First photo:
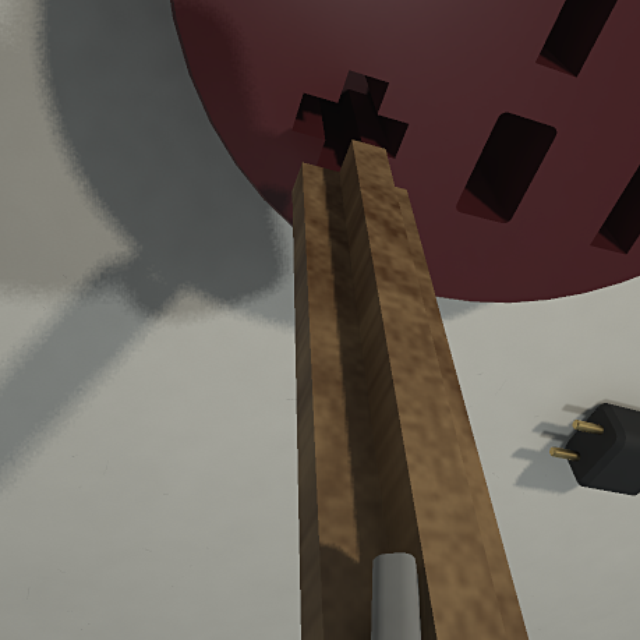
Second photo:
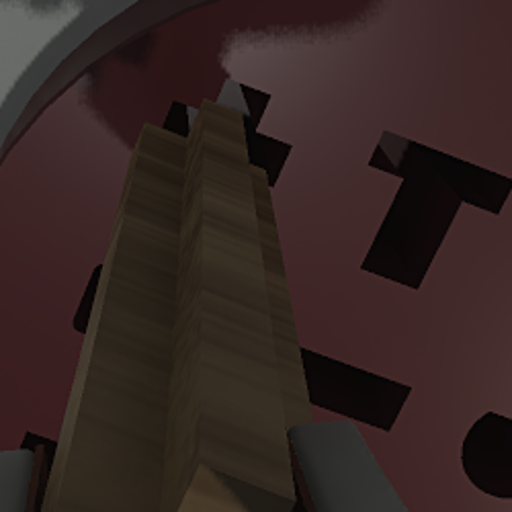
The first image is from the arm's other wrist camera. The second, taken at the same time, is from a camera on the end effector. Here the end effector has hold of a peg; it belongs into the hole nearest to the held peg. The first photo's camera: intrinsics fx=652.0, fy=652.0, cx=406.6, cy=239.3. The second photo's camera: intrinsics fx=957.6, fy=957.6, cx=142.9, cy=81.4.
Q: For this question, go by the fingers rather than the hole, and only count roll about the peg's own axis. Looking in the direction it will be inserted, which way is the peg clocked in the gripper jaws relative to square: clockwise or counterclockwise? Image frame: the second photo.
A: Clockwise

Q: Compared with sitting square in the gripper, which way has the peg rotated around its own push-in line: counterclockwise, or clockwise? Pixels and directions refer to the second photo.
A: It has rotated clockwise, by 26 degrees.

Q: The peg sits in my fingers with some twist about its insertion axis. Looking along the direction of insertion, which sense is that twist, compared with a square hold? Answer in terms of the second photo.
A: Clockwise

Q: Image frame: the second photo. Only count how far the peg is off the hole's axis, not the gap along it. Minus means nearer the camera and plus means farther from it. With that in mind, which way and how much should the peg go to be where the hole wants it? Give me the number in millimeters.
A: +3.6 mm

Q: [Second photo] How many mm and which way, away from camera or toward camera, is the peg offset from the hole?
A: 3.6 mm toward the camera.

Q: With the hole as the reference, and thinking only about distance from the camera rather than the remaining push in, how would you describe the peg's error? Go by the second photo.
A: Closer to the camera than the target

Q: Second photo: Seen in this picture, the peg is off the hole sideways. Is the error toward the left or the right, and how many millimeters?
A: Toward the left, 5.8 mm

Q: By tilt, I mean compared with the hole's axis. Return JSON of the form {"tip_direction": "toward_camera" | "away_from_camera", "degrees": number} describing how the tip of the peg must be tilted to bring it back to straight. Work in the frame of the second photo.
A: {"tip_direction": "toward_camera", "degrees": 2}

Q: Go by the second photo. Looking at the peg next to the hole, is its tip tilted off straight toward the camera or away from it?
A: Its tip is tilted off away from the camera.

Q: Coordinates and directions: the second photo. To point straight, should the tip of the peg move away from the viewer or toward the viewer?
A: toward

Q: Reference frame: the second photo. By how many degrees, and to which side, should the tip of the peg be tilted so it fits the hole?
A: 3° to the left

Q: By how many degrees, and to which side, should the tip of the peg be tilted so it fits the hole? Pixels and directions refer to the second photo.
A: 3° to the left
